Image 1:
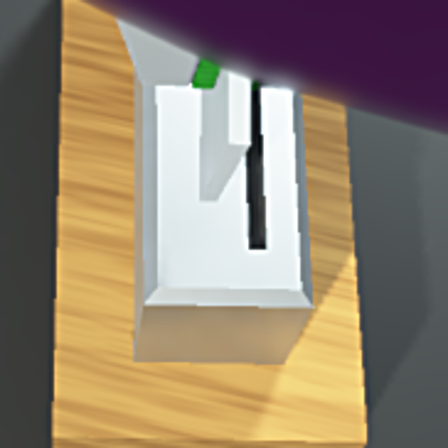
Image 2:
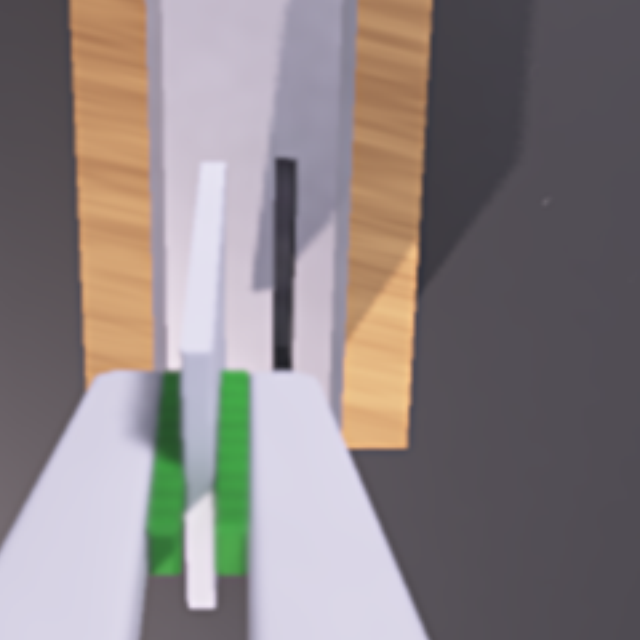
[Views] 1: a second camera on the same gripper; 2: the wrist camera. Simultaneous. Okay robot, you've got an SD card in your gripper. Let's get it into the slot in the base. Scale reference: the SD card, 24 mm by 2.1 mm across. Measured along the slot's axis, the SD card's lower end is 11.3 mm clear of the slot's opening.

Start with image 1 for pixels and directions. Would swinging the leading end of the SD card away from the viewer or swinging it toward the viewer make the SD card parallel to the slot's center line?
Toward
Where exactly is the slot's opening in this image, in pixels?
(254, 163)
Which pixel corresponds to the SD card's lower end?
(208, 105)
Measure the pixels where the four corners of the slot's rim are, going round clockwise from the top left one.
(242, 80), (260, 81), (267, 249), (248, 249)
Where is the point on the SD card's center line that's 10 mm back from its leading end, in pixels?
(217, 83)
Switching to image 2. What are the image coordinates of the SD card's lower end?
(214, 279)
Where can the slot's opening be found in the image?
(284, 273)
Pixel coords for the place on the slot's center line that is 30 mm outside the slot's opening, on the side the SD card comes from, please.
(296, 358)
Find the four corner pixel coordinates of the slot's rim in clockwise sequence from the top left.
(274, 157), (297, 158), (293, 380), (271, 380)
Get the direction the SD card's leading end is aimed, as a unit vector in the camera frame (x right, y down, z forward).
[0.02, -0.55, 0.83]
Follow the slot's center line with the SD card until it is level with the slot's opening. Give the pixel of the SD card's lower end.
(217, 253)
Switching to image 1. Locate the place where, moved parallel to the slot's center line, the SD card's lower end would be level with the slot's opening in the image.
(199, 147)
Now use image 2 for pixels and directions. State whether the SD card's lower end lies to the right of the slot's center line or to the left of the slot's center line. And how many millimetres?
7.1 mm left
